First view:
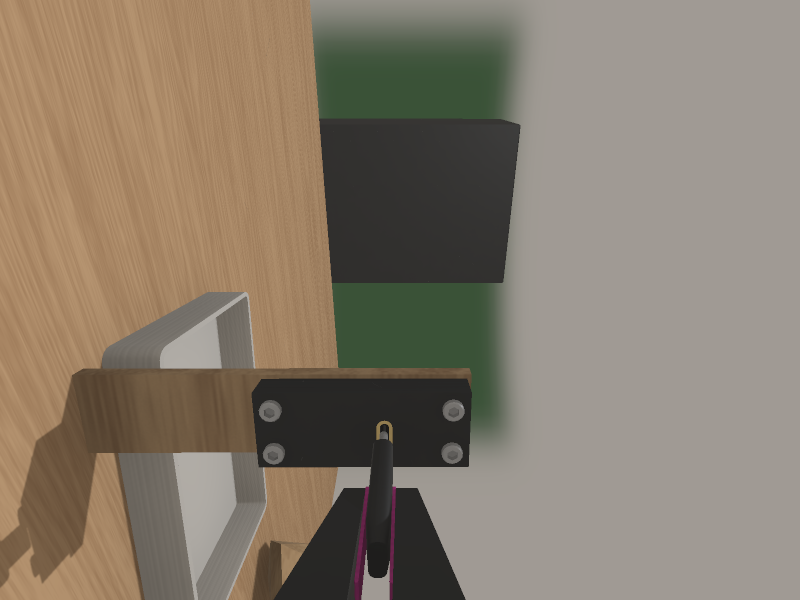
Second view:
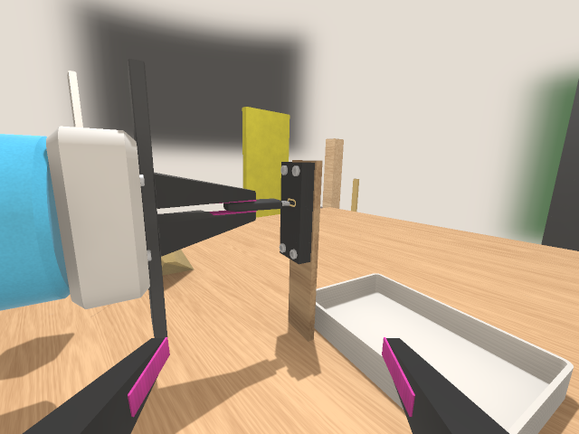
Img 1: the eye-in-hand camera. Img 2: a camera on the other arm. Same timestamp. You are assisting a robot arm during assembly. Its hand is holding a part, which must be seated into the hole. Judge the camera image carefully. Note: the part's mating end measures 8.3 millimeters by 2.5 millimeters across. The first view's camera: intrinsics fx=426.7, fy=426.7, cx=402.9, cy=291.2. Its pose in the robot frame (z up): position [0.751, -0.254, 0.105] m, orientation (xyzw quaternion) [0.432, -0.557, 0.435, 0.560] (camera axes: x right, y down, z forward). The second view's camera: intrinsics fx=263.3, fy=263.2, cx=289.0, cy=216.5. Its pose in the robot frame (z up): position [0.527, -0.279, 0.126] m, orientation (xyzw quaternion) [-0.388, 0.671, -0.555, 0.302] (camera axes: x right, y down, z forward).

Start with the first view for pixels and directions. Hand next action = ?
It's lined up and straight, so slide it straight in.
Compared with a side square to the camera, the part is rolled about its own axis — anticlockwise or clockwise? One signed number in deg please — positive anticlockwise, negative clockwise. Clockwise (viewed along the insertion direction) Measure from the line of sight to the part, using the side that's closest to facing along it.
3
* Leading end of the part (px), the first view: (383,443)
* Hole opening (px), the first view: (384,436)
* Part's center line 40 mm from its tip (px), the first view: (377,556)
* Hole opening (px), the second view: (291,202)
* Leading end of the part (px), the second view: (286,203)
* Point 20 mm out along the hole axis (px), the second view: (264,204)
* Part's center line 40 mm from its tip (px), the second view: (227,206)
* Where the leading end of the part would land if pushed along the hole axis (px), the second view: (291,202)
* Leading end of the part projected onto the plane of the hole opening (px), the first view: (384,436)
